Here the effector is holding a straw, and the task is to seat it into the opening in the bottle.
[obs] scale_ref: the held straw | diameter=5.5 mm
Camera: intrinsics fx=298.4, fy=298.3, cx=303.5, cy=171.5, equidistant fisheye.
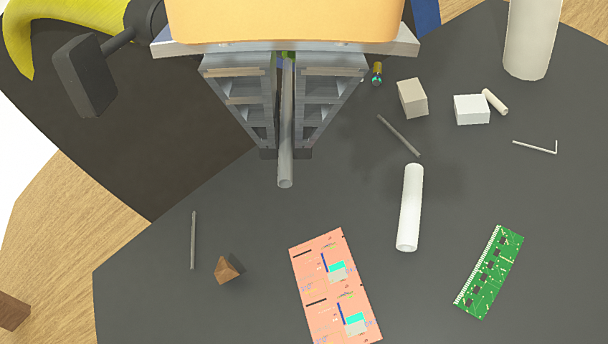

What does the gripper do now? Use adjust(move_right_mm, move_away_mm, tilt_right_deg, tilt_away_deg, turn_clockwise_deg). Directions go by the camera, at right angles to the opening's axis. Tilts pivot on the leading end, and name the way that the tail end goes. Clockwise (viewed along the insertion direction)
adjust(2.2, -3.6, -2, -1, 0)
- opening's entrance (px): (292, 53)
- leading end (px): (287, 61)
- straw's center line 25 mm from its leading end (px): (287, 83)
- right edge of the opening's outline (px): (297, 54)
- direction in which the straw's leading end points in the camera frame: [-0.03, -0.76, 0.65]
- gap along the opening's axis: 4.1 mm
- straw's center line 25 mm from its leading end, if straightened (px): (285, 82)
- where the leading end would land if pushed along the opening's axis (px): (288, 58)
